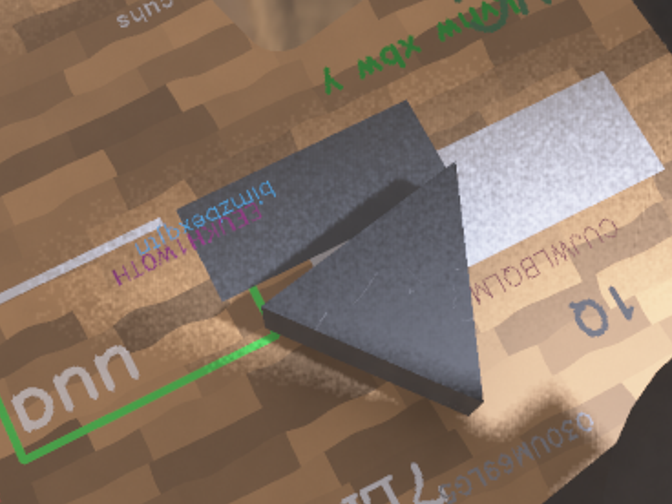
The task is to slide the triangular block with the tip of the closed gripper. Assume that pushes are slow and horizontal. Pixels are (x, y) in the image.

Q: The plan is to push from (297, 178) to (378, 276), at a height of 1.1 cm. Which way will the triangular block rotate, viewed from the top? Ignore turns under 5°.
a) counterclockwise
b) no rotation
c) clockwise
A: b

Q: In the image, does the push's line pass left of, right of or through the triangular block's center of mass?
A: Through it

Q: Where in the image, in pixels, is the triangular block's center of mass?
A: (396, 299)
